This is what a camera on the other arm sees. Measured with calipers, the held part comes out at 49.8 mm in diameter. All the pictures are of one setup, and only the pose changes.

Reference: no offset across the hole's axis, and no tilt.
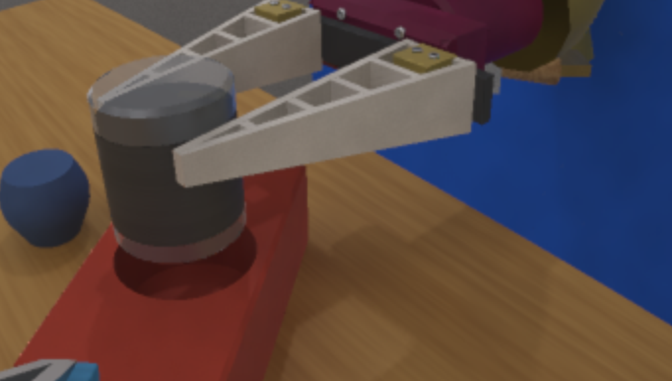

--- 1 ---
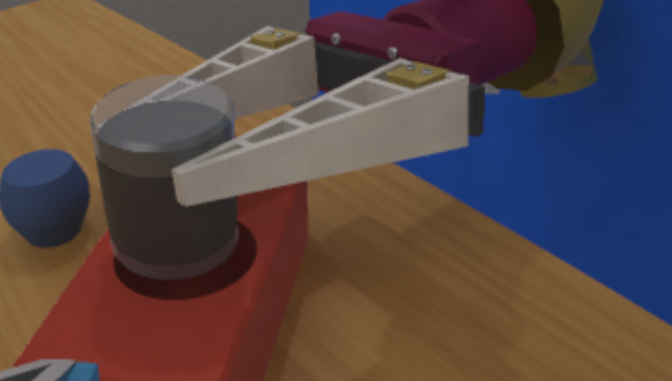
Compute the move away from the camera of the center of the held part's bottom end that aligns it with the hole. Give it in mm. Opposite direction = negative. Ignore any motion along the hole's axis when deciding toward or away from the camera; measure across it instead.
-6.3

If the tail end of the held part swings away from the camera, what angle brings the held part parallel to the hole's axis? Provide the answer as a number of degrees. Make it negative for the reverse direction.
6

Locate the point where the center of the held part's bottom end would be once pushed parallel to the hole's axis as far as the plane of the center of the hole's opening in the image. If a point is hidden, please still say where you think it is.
(175, 244)

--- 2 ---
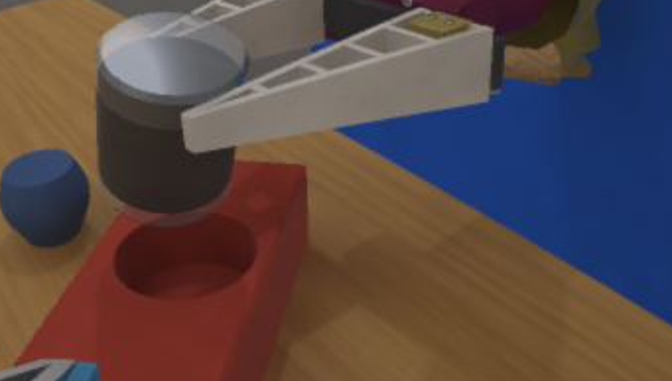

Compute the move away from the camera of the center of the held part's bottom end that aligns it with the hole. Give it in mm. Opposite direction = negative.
-10.0

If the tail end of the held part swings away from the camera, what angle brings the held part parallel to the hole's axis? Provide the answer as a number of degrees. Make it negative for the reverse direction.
17

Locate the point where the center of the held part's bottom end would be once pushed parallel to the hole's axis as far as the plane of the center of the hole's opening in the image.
(173, 239)

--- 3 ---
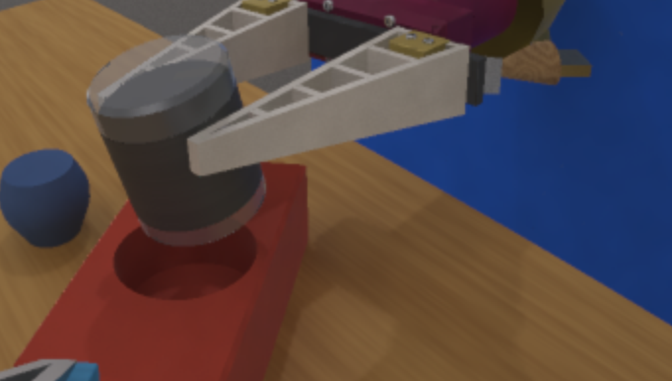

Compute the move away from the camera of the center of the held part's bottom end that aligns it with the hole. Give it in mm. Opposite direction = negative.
-5.0

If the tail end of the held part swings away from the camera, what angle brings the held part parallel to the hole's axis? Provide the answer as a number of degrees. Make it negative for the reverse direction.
6

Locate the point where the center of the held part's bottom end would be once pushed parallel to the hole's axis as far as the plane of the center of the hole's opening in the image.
(208, 241)

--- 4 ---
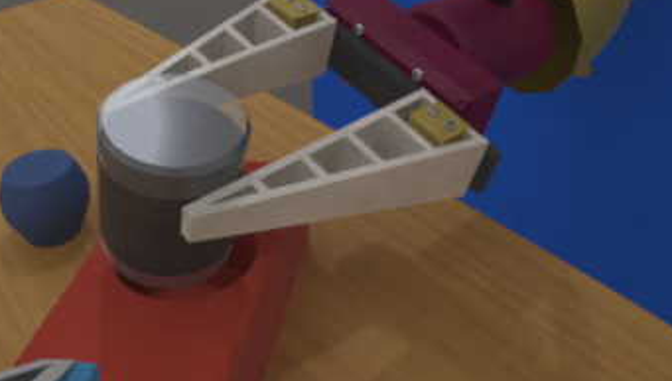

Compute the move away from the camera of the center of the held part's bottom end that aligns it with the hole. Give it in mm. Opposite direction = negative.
1.1

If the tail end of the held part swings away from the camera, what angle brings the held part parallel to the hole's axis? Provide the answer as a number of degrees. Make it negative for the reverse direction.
16

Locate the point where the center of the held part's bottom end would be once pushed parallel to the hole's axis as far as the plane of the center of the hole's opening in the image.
(169, 256)

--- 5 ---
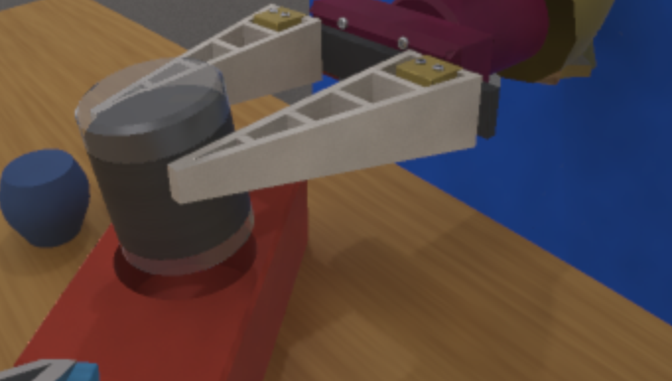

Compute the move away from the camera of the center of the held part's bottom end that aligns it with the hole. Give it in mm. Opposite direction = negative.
7.7

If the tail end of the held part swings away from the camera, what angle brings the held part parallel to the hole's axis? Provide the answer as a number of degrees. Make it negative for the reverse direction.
2

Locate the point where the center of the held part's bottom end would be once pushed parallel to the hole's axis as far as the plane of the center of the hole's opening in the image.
(192, 263)

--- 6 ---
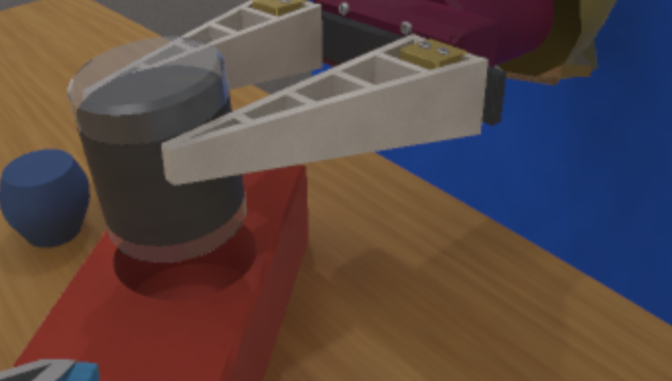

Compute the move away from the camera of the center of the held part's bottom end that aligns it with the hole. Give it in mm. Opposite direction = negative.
11.4

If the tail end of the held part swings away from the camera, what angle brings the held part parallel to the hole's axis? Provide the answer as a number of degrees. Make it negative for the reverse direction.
4

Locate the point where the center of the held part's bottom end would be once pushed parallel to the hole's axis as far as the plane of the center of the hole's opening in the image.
(186, 270)
